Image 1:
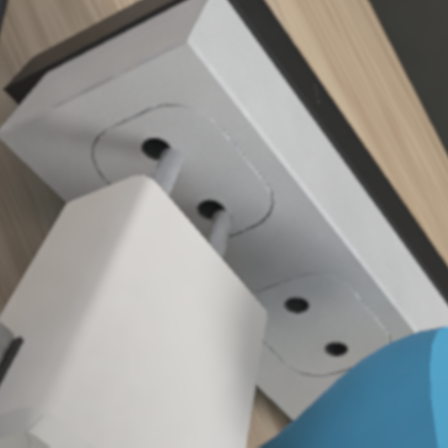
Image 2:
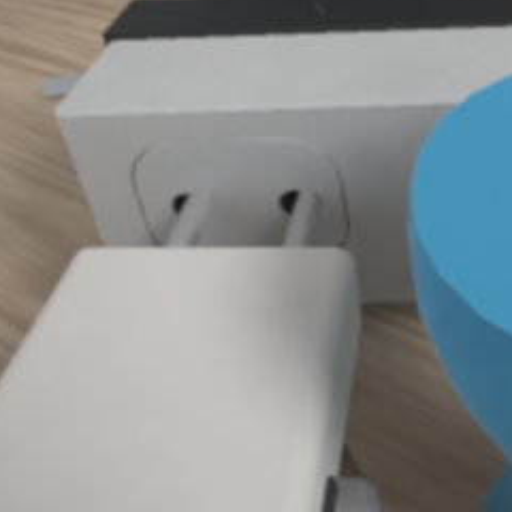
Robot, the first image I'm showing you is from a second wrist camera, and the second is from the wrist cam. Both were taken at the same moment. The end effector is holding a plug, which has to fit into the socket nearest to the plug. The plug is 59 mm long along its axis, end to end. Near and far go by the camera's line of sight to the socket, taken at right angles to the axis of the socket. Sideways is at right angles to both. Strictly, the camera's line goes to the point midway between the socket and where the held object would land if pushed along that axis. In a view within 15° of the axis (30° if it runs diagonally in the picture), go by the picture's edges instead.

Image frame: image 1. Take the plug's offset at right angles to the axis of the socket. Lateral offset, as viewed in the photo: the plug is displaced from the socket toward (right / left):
Right

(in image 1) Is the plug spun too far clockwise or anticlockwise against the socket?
clockwise
